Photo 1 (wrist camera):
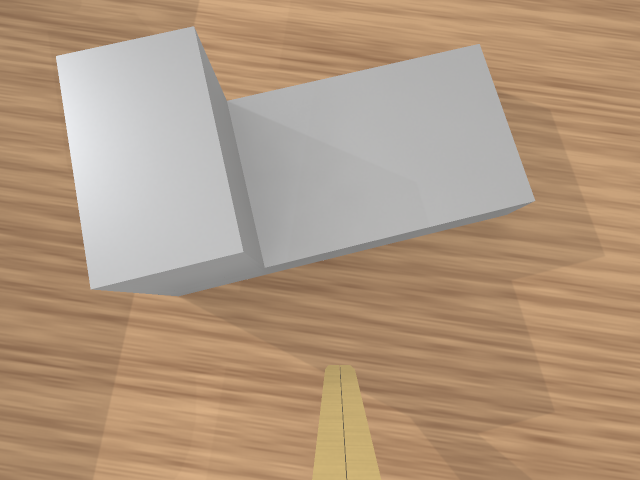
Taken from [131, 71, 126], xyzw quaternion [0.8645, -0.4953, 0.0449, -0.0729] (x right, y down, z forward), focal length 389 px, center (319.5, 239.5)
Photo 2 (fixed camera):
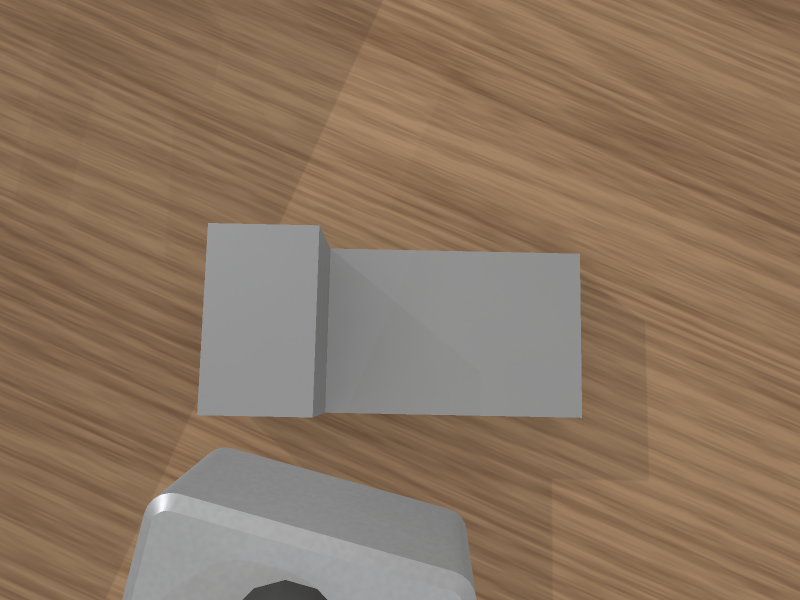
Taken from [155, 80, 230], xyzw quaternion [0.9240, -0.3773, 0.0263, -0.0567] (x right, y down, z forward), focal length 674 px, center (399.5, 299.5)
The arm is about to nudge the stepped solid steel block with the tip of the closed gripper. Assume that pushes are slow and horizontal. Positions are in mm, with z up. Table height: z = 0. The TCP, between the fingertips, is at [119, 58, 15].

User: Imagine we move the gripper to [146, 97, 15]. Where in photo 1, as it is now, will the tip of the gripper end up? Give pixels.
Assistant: [268, 217]

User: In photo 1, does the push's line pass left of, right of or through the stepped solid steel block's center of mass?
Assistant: Left of it

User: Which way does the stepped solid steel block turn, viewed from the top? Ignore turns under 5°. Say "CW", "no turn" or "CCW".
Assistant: CW
